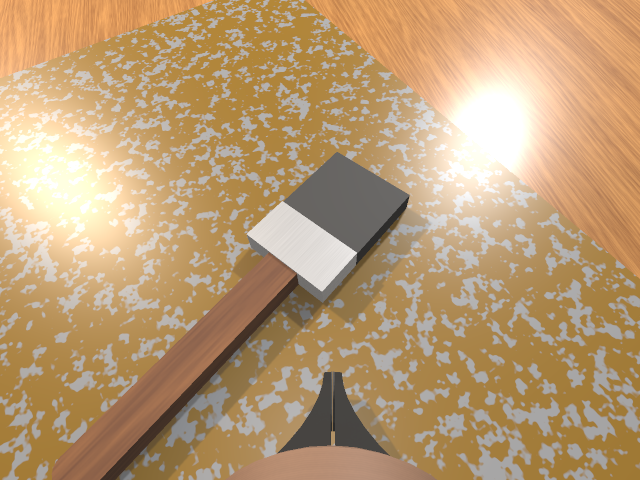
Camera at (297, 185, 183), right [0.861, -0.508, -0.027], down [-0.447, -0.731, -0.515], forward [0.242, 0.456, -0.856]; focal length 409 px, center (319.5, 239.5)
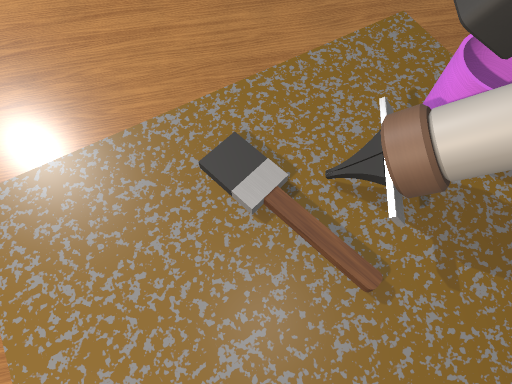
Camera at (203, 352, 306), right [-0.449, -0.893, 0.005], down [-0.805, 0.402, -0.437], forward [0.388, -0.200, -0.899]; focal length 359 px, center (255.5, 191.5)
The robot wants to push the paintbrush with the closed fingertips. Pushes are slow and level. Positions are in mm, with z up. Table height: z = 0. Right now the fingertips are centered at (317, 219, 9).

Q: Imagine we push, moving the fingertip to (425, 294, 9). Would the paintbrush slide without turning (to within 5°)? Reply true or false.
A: true

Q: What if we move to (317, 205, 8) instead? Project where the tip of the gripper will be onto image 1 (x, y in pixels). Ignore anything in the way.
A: (350, 406)
